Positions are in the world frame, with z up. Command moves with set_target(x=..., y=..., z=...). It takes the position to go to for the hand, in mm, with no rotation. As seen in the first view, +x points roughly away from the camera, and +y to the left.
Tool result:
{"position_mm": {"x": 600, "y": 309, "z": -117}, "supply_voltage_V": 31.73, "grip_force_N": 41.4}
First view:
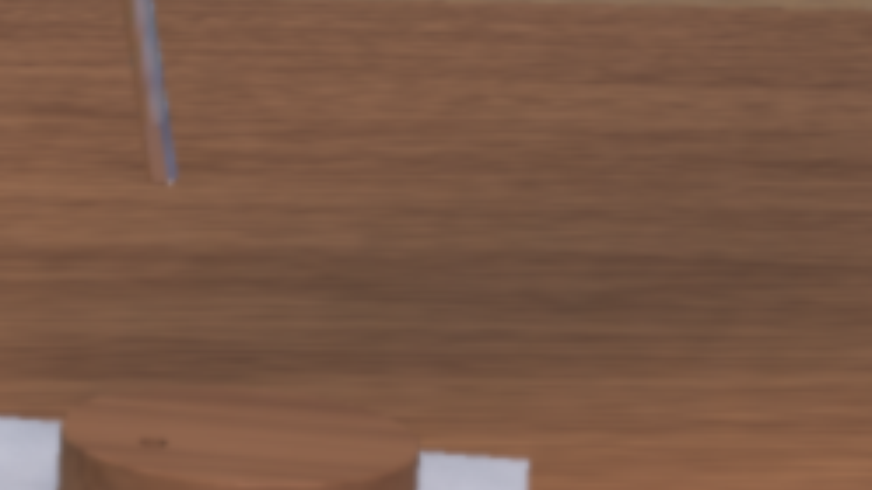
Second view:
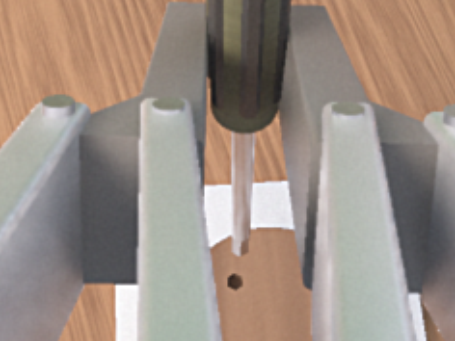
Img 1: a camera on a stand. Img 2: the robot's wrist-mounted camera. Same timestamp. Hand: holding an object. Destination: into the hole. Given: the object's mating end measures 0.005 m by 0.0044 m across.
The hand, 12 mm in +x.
set_target(x=612, y=309, z=-117)
